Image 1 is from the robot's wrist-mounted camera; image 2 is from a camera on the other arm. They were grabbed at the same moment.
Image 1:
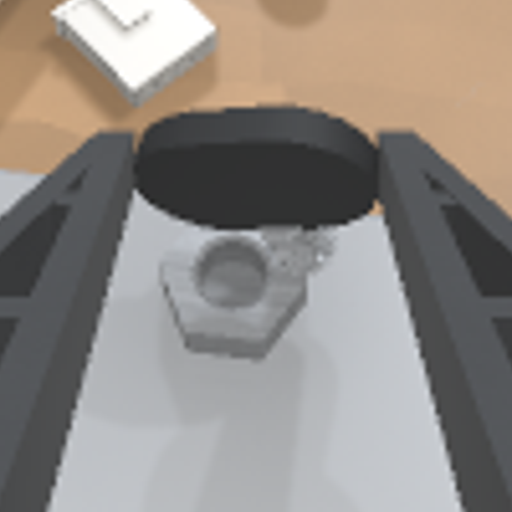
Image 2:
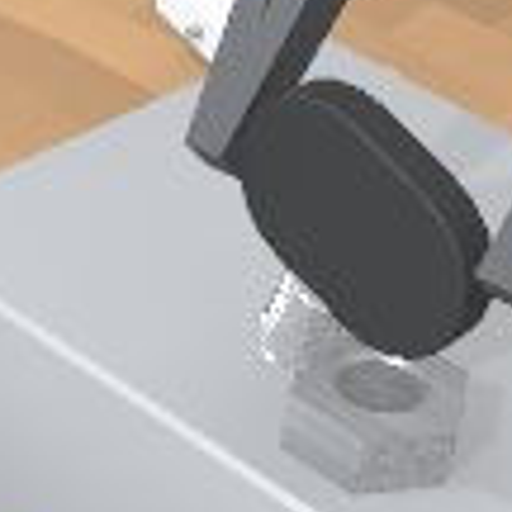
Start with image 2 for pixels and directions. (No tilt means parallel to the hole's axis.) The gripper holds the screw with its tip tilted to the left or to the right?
The tip is tilted to the left.
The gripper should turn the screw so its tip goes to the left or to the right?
So the tip goes to the right.
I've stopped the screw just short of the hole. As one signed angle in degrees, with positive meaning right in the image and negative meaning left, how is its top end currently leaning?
15°
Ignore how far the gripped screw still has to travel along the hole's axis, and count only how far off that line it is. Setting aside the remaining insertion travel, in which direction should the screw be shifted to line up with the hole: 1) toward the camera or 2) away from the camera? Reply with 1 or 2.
1
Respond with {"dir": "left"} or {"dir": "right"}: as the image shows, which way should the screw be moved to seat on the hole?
{"dir": "right"}
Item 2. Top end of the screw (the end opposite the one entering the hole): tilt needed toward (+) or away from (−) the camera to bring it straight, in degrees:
-14°
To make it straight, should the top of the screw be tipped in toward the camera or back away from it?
It should be tipped 14 degrees back away from the camera.
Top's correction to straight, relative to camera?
14° away from the camera.
